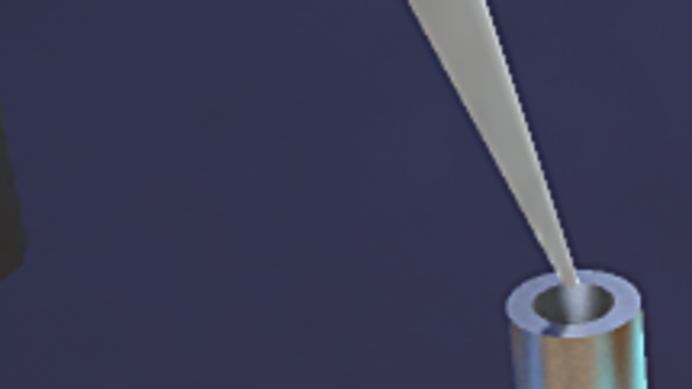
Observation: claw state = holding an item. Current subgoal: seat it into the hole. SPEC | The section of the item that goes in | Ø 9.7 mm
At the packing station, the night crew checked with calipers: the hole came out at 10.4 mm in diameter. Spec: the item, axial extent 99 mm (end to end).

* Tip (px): (571, 283)
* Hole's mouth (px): (573, 303)
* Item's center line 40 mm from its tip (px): (455, 17)
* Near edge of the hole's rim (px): (575, 324)
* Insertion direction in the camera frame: [-0.01, 0.80, 0.60]
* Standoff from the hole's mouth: 3 mm
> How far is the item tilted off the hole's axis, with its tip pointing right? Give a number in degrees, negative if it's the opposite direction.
16
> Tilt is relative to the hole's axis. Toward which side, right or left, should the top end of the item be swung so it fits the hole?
right
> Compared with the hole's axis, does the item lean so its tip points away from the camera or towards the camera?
Away
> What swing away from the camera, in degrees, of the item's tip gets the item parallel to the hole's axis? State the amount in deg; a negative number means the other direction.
-5
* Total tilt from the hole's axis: 16°
